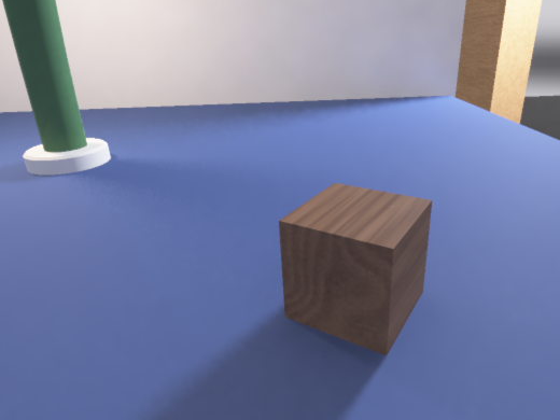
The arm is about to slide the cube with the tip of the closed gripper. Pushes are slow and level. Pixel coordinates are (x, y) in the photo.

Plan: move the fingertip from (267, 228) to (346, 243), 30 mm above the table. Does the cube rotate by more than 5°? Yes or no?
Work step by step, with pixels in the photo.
In the photo, it goes mostly right.
The center of mass is at (357, 259).
The push's line passes above the center of mass.
Pushing right, above the center of mass, turns it clockwise.
Answer: Yes
